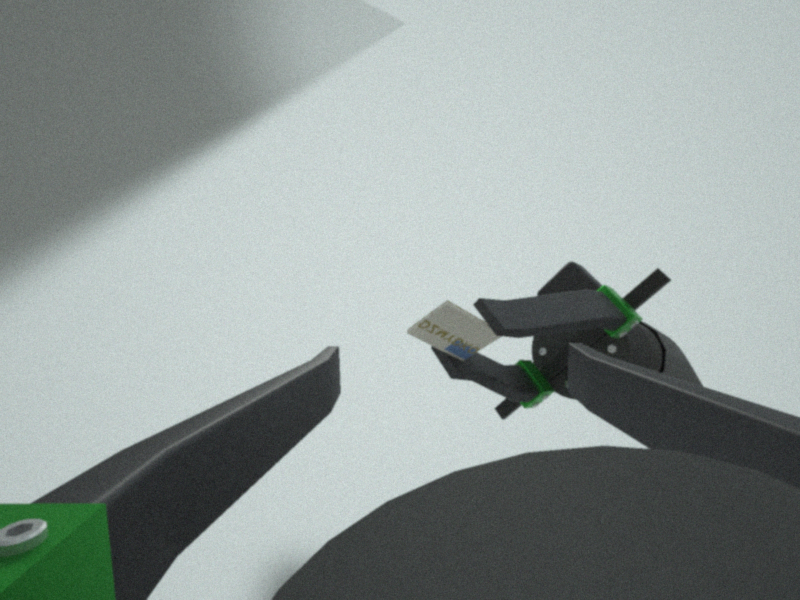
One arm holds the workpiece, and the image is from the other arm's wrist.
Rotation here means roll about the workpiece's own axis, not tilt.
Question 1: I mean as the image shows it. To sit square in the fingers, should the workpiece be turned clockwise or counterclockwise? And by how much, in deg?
counterclockwise, 14 deg
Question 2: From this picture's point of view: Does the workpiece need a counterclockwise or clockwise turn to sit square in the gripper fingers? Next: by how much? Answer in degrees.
counterclockwise, 14 deg
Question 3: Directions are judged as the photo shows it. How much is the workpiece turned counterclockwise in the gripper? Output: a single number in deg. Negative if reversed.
-14
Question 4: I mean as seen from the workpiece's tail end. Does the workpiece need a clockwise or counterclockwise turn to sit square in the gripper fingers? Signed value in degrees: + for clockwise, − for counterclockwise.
14
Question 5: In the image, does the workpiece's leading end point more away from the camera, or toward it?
toward
